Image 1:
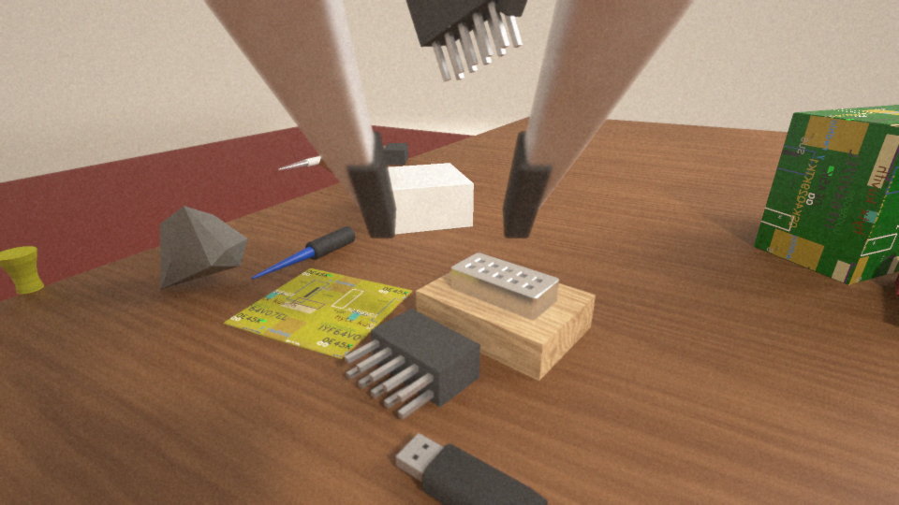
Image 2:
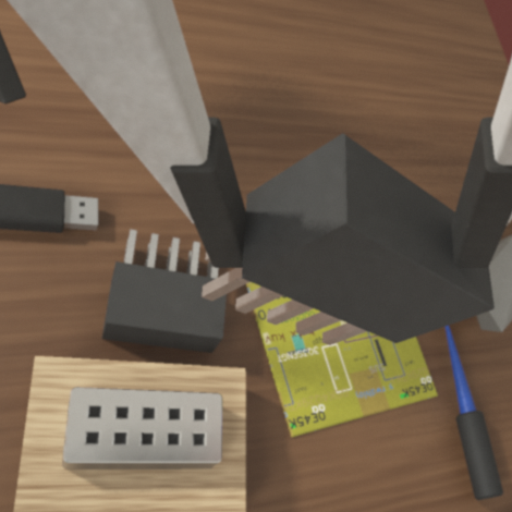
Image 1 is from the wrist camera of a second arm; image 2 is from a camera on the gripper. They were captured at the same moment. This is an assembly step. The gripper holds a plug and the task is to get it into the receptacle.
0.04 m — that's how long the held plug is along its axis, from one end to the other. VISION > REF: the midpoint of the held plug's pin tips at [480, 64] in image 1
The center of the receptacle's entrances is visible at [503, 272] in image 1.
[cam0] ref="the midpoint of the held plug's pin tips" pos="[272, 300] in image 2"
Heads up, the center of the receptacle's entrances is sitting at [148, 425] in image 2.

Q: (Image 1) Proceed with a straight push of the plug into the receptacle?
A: No. Swing the plug's top 19° right and 14° to the near side, pivoting on its lower end. Twist it 4° counterclockwise, as seen from its top. Shift the plug 13 mm right and 2 mm to the near side. Then guide it straight in.
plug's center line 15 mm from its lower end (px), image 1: [469, 26]
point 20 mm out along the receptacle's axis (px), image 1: [505, 233]
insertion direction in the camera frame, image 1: [0.00, 0.91, 0.41]
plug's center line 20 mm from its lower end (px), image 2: [341, 268]
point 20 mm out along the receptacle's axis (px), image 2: [158, 409]
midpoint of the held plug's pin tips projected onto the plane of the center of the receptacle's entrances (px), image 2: [188, 409]
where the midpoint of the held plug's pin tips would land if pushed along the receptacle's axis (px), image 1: [475, 269]
